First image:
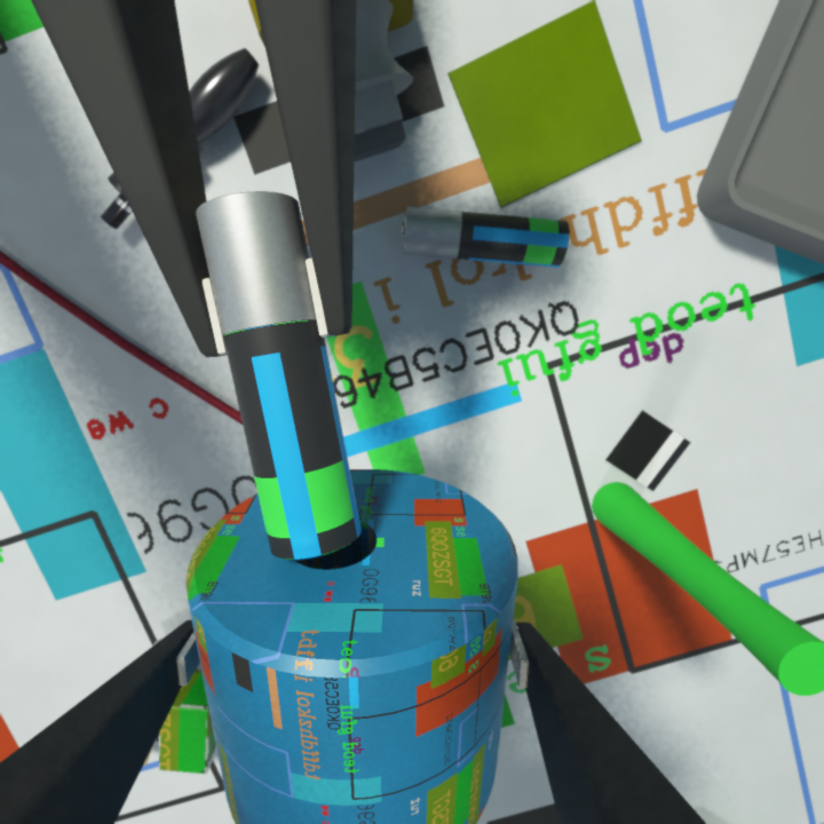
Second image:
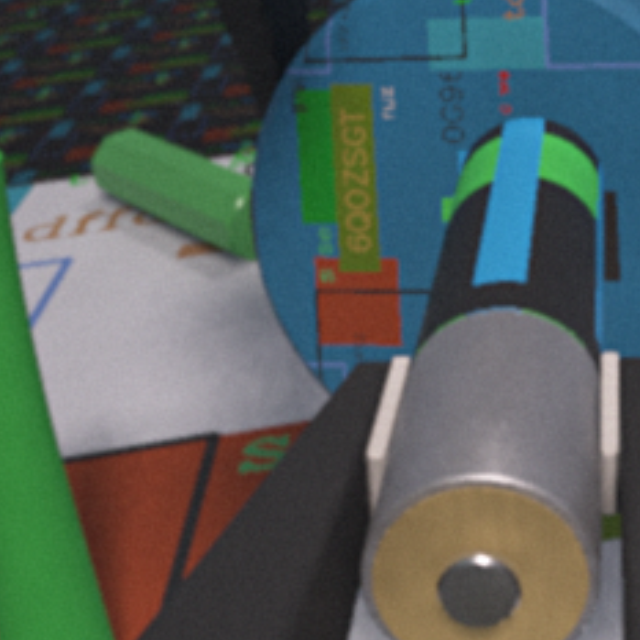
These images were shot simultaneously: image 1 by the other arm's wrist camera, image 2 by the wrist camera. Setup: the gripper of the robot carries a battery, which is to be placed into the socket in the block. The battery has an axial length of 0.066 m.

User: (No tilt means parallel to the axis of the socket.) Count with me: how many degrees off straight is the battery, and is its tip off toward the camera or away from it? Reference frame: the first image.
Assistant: 15 degrees, toward the camera.
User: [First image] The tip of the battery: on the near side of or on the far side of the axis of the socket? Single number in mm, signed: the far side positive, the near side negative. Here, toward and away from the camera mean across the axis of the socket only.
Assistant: -4
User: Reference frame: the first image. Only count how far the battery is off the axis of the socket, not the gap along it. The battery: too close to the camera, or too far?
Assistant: Too close
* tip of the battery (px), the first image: (317, 541)
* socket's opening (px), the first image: (332, 541)
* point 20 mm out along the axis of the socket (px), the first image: (327, 456)
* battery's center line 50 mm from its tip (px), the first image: (265, 290)
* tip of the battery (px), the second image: (531, 183)
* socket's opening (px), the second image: (522, 212)
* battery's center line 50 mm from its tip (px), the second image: (497, 448)
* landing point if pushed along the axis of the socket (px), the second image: (538, 176)
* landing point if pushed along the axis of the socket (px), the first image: (317, 554)
